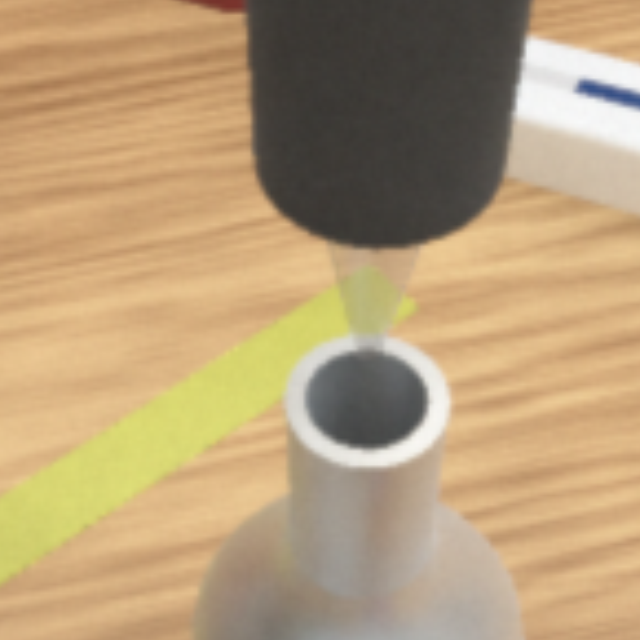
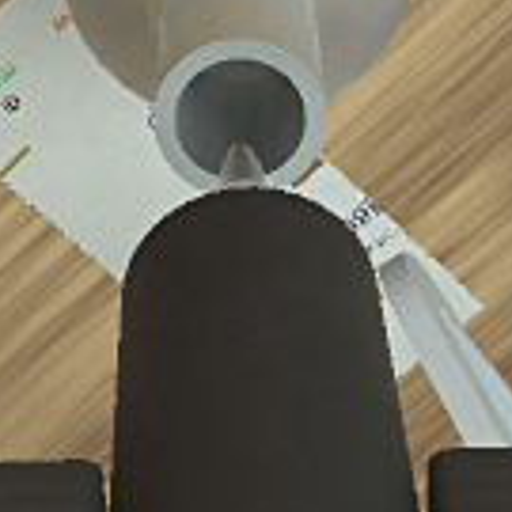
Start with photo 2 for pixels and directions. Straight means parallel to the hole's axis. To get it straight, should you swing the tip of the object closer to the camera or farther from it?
farther
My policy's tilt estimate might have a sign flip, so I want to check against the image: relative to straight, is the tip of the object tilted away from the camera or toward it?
The tip is tilted toward the camera.
